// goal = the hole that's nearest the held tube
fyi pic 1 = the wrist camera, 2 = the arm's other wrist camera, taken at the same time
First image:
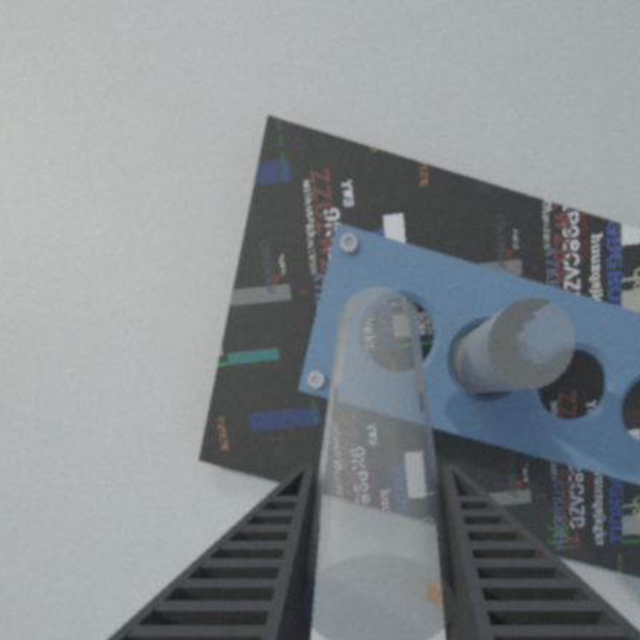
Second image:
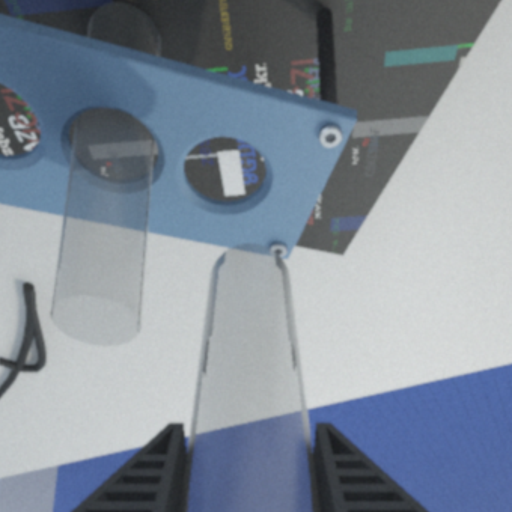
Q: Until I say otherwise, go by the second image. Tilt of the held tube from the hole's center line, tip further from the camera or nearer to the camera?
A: Further
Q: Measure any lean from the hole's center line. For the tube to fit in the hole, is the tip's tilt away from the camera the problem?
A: Yes
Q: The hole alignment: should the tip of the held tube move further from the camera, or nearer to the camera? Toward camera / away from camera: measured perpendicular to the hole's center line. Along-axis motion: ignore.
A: Further
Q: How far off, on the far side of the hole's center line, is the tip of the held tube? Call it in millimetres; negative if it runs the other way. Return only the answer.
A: -2.3
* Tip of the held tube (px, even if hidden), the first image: [378, 326]
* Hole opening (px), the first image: [399, 334]
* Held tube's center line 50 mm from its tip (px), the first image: [378, 418]
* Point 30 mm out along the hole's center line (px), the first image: [403, 323]
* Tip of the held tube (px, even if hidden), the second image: [249, 283]
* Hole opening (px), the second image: [224, 178]
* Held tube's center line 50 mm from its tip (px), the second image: [249, 380]
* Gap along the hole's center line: 39.3 mm
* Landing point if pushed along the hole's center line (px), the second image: [250, 172]
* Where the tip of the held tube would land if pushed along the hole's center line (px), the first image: [377, 340]
